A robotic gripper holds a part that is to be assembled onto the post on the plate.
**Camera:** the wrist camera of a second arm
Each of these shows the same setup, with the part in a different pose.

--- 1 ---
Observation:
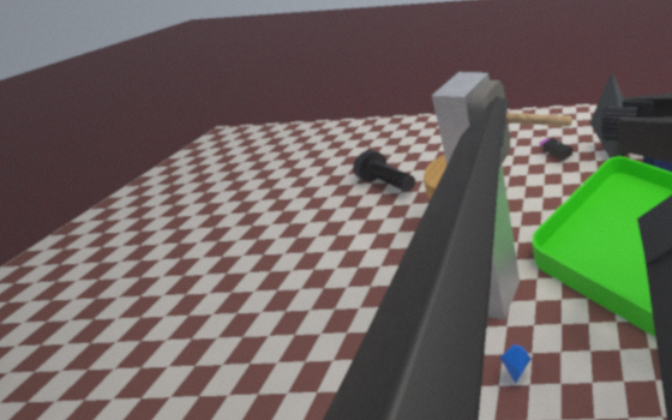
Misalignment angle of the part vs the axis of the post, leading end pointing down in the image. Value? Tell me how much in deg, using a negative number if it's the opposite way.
0
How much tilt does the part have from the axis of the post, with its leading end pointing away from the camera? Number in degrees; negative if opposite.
0
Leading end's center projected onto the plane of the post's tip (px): [571, 121]
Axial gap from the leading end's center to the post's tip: 17 mm

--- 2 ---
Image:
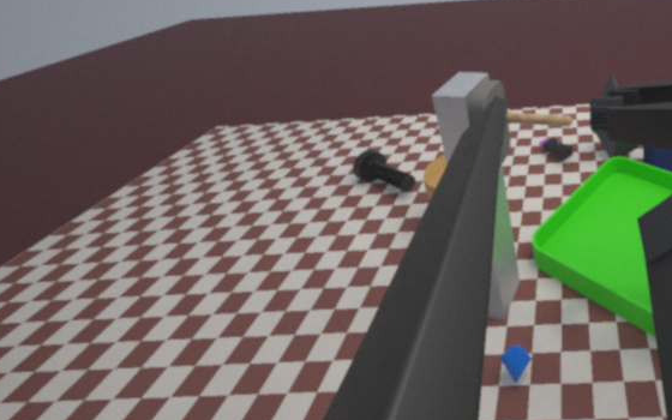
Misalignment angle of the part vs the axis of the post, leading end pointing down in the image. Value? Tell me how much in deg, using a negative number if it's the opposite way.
3
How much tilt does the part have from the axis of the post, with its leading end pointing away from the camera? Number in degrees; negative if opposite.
-5
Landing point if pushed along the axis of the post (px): [572, 112]
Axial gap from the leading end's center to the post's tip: 10 mm

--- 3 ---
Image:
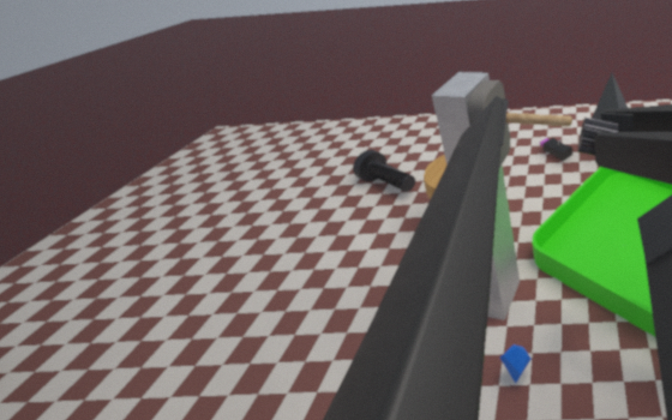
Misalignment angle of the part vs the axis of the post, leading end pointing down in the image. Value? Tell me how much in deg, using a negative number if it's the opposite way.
-9
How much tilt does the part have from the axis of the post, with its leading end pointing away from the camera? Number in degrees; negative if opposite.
-16
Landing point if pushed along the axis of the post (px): [566, 133]
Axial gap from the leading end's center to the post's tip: 7 mm

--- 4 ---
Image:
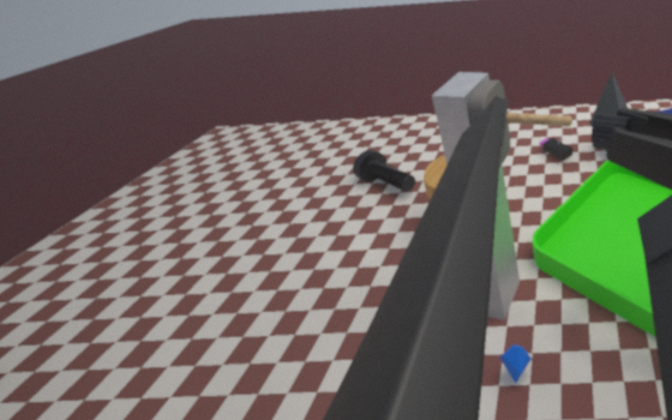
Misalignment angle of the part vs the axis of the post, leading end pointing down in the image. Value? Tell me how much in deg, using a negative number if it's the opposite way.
-4
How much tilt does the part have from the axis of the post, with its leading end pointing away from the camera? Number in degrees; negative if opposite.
7
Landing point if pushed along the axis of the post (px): [572, 128]
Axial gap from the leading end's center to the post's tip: 13 mm

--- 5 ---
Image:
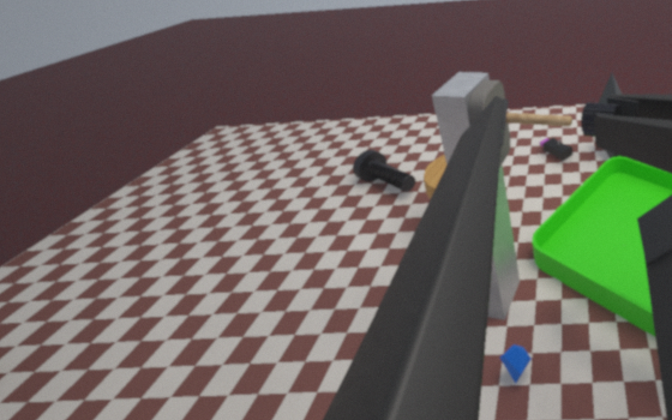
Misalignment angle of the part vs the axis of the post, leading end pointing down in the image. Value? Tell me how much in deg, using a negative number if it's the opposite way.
-2
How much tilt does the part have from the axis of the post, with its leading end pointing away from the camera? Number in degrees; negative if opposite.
9
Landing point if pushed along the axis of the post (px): [572, 118]
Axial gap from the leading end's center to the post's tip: 7 mm

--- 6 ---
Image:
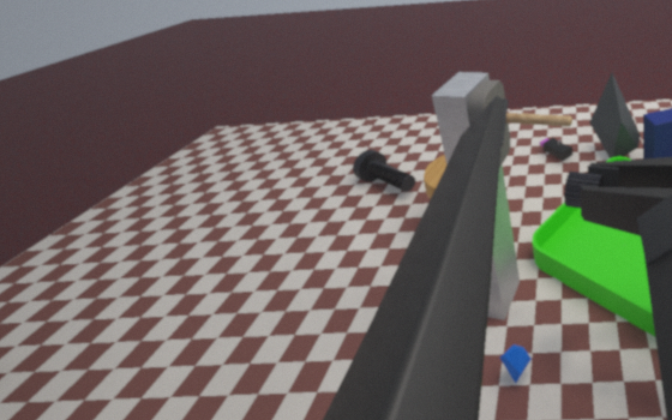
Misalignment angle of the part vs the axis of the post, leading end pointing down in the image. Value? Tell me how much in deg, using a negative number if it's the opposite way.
-2
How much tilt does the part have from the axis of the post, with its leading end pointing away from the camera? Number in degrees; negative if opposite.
2
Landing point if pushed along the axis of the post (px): [567, 188]
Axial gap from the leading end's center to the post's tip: 1 mm
